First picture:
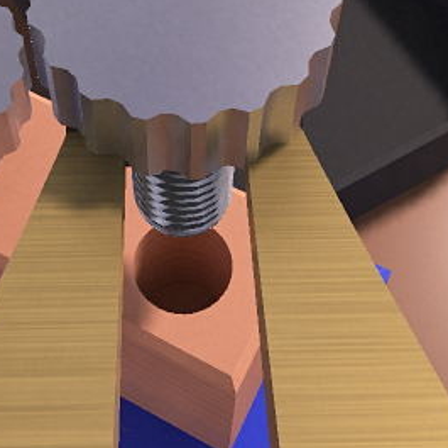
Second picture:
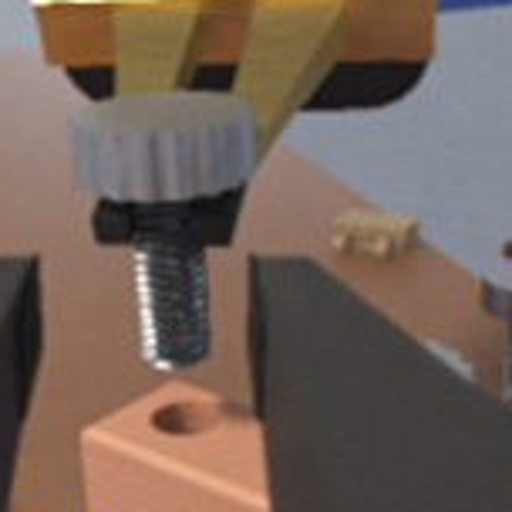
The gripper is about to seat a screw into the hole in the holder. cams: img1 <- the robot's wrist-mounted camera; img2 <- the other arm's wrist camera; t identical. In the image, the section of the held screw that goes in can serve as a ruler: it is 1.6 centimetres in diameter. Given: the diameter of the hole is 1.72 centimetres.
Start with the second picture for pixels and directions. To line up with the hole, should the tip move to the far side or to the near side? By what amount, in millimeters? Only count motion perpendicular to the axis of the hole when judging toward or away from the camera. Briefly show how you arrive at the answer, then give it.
The second picture: tip at (177, 355), hole at (186, 417)
The first picture: tip at (182, 193), hole at (182, 265)
Let g be the gap along the axis, d the offset away from the second picture's camera, and s the offset to the right in the second picture
s ≈ -1.1 mm
In the second picture it looks 13.8 mm out along the axis: 0.88 g + 0.47 d = 13.8
In the first picture it looks 11.1 mm out along the axis: 0.39 g - 0.88 d - 0.26 s = 11.1
Solving: g = 18.0 mm, d = -4.3 mm
Answer: 4.3 mm to the far side
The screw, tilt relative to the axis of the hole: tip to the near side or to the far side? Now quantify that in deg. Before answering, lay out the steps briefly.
If it were straight, the screw would be seen about 65° from end-on
It's seen about 65° from end-on
Its tail end leans 65 - 65 = 0°
Answer: 0 degrees
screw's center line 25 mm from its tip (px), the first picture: (182, 113)
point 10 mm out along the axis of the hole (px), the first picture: (182, 240)
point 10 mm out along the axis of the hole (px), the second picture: (184, 379)
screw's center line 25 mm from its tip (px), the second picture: (170, 250)
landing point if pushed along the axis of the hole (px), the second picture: (182, 427)
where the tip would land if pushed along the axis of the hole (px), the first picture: (182, 240)
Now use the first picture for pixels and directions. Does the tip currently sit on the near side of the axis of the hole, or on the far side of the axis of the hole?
far side
